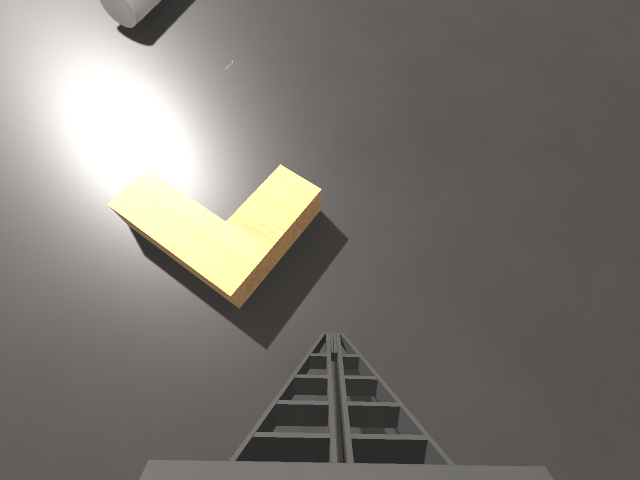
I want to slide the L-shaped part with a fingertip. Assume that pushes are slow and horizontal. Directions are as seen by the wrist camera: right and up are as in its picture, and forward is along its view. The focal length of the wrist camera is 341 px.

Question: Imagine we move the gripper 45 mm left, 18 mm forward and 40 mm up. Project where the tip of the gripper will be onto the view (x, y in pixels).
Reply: (247, 254)

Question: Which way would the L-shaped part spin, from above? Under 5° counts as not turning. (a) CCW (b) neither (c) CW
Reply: b

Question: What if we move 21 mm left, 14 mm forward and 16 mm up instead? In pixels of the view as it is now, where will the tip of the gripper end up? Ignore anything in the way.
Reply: (292, 299)

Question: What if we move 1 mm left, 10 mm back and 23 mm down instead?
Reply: (331, 392)

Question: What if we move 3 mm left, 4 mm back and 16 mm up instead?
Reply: (326, 305)
